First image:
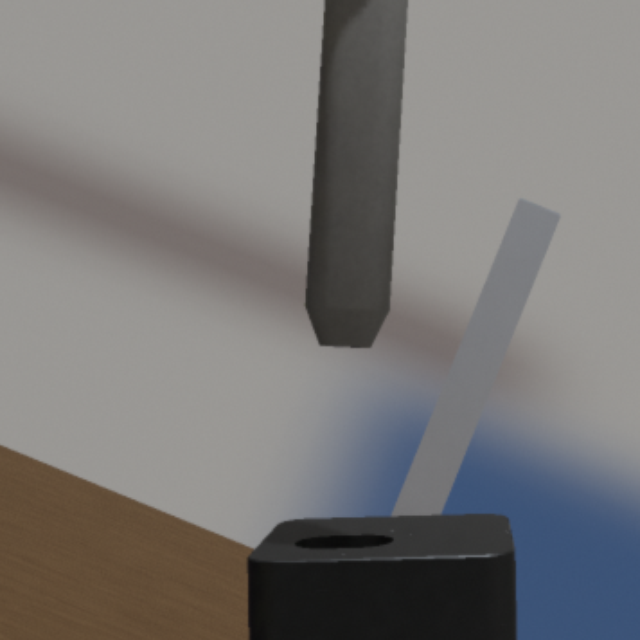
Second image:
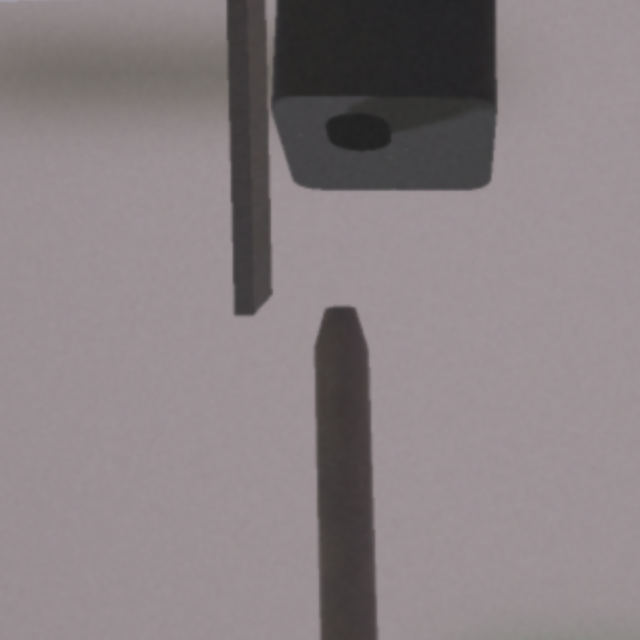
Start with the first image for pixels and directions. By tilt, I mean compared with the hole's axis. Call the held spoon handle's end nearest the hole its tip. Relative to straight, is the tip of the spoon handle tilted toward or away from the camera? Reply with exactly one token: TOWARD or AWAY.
TOWARD
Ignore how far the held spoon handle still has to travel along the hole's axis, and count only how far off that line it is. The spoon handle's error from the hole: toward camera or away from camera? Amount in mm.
Toward camera, 1.5 mm.
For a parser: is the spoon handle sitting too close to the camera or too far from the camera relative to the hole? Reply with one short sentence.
It is too close to the camera.
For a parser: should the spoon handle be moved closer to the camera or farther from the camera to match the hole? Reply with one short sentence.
It should be moved farther from the camera.
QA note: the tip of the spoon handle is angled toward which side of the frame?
Left
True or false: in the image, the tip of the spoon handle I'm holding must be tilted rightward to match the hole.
True
